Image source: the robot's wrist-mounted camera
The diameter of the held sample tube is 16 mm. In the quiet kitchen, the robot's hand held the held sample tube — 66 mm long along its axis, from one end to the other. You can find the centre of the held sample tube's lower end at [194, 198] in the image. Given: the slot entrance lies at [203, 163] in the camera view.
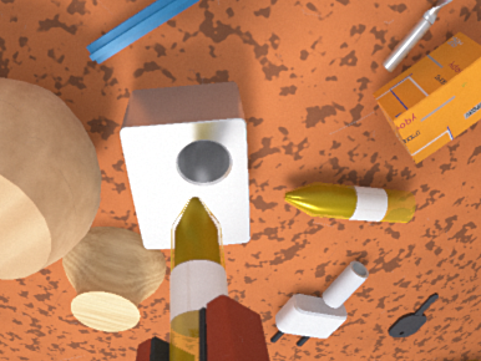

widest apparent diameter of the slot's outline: 52 px
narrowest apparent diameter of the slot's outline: 42 px
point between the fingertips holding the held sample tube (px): [196, 333]
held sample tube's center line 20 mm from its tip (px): [196, 243]
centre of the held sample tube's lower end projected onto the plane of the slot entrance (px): [194, 174]
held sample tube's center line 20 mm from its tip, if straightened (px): [195, 238]

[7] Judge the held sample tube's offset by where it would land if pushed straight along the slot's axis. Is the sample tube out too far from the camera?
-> Yes

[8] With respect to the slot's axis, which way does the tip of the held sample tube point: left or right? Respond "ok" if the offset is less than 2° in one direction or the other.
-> ok

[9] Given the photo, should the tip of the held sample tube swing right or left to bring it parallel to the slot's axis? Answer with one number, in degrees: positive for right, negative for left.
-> 1

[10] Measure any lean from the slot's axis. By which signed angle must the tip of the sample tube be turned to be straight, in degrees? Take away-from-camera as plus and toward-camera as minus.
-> +6°

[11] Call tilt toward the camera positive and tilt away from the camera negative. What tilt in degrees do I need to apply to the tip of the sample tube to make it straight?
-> -6°
